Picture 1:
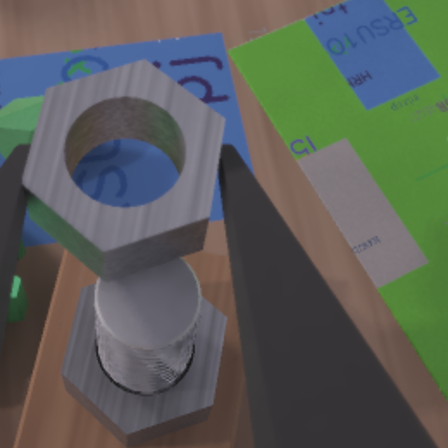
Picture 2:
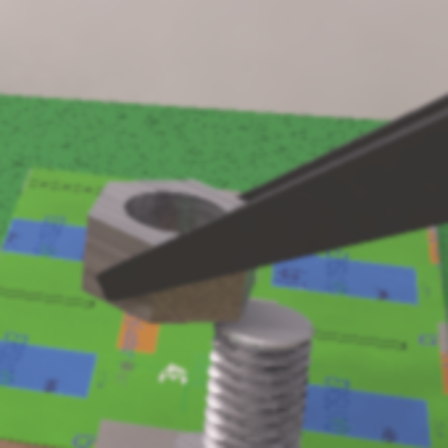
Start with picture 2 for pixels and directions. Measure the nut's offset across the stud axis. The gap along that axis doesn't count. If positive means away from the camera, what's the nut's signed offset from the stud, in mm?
+4 mm
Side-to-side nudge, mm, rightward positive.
16 mm
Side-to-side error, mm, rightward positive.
-16 mm
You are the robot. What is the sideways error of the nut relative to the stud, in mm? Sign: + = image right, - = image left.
-16 mm
